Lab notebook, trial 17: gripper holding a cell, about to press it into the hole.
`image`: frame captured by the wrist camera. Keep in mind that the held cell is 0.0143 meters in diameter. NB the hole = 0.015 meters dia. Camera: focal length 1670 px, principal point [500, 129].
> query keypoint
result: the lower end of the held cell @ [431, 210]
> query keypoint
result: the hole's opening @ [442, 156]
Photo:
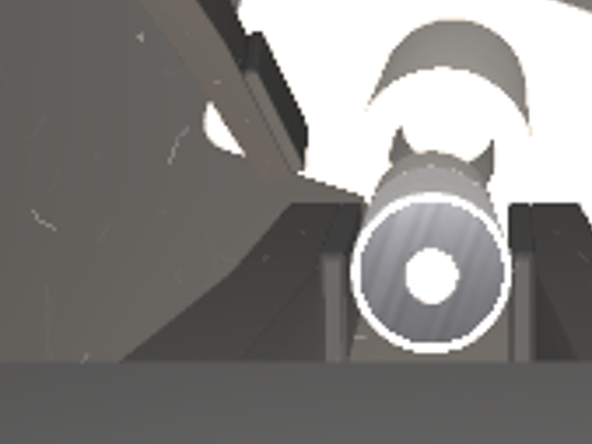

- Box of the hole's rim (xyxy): [389, 104, 496, 208]
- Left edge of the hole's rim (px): [389, 156]
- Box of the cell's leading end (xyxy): [370, 150, 491, 270]
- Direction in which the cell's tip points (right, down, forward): [-0.04, -0.06, 1.00]
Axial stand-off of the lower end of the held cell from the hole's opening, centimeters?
Unclear from nearly end-on: about 3.20 to 5.70 cm. A look from the side would settle it.
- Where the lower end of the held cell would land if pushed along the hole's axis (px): [442, 148]
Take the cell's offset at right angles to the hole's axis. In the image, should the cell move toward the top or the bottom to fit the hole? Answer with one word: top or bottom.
bottom
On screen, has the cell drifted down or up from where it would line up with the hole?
Up
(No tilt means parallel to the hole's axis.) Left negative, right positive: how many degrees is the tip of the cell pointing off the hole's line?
-2°
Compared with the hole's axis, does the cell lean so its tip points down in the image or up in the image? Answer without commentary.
Down
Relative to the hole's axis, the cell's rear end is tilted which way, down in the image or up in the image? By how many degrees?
8 degrees up
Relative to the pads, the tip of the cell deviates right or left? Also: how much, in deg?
2 degrees left
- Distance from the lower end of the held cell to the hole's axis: 0.12 cm
